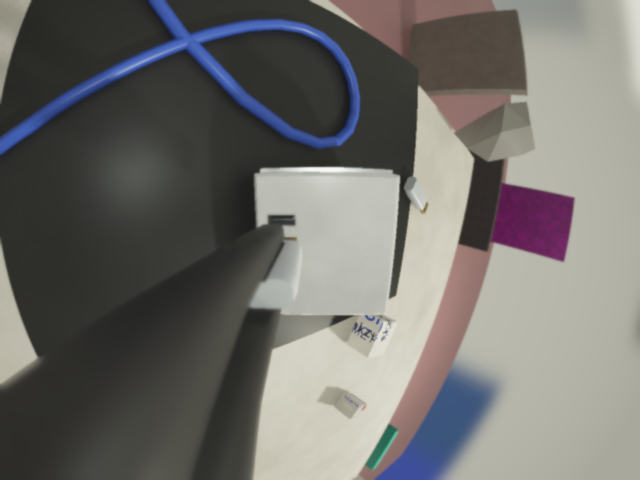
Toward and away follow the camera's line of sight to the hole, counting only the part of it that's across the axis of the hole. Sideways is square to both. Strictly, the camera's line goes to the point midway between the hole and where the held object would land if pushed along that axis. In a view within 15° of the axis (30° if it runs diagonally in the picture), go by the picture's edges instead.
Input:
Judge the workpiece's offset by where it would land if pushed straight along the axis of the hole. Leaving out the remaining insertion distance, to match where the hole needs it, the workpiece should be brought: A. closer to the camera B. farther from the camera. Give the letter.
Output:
A
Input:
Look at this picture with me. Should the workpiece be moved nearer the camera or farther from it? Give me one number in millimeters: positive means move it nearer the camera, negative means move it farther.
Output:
+6 mm
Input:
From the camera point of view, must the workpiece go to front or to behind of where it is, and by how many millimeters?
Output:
To front, 6 mm
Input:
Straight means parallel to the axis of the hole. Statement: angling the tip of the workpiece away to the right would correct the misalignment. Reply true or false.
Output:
true
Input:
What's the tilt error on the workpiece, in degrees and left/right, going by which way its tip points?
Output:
2° left
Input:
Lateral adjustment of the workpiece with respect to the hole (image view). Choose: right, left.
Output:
Left
